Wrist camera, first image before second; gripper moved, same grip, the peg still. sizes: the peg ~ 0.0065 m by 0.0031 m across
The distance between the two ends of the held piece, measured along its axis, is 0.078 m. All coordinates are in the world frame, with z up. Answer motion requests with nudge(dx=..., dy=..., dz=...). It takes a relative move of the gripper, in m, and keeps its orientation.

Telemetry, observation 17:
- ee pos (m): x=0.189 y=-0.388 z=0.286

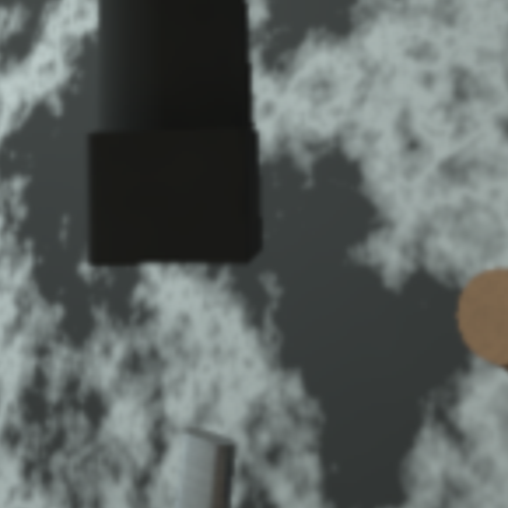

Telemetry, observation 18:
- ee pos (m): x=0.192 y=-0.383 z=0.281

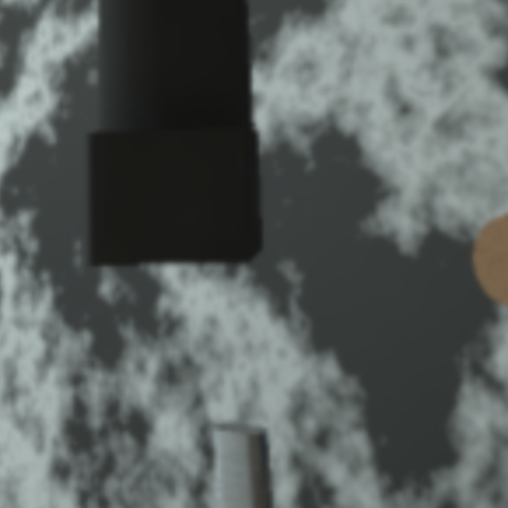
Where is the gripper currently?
x=0.192 y=-0.383 z=0.281
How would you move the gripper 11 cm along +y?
nudge(dx=0.000, dy=0.110, dz=0.000)
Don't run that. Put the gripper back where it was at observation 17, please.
nudge(dx=-0.003, dy=-0.005, dz=0.005)
